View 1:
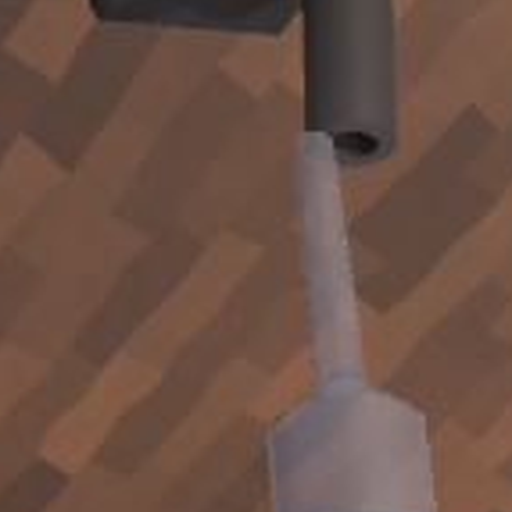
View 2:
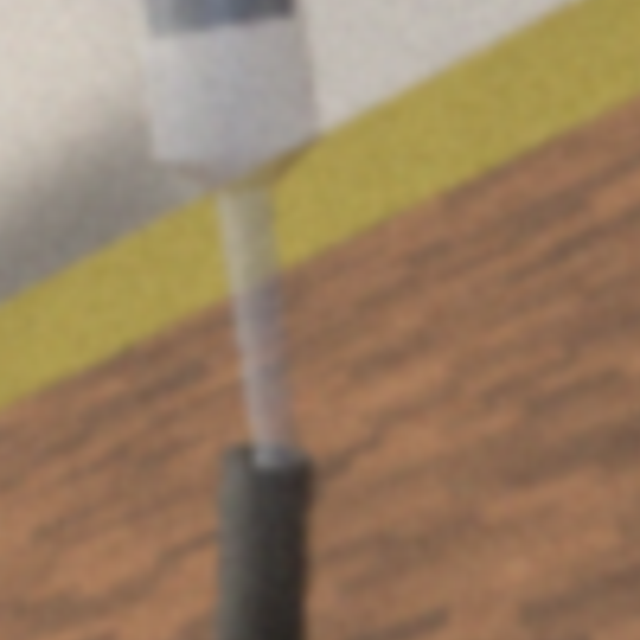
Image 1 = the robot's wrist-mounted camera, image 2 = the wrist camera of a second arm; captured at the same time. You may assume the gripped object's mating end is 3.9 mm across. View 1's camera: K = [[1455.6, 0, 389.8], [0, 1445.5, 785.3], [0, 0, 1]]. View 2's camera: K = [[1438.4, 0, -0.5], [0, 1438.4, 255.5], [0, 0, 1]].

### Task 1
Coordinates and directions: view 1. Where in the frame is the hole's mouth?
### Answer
(351, 145)
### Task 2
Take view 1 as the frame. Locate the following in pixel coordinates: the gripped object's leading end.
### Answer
(312, 144)
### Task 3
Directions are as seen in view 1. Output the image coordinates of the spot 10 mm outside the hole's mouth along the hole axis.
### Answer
(355, 273)
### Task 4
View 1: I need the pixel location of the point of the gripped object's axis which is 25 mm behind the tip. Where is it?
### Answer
(348, 452)
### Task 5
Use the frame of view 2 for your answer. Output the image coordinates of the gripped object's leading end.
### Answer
(279, 460)
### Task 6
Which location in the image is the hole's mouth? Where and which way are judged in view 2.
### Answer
(266, 454)
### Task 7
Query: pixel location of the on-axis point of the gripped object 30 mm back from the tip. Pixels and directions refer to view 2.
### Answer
(226, 54)
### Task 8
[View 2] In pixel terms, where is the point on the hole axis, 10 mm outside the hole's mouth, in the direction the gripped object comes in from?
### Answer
(271, 324)
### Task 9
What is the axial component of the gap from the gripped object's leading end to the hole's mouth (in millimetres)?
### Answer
0.4 mm
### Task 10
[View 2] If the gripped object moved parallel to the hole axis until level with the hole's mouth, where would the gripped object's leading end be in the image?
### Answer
(278, 465)
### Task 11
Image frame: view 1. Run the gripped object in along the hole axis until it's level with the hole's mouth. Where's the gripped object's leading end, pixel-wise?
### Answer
(312, 139)
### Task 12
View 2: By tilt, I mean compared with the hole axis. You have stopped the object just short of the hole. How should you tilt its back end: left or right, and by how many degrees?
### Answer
Right, 9°
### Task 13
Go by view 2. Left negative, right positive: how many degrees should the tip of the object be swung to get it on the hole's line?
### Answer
-9°
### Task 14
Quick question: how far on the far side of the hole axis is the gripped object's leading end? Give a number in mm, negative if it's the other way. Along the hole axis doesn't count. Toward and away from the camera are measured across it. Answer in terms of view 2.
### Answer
-3.0
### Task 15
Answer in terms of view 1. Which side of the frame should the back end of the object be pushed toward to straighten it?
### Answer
Left
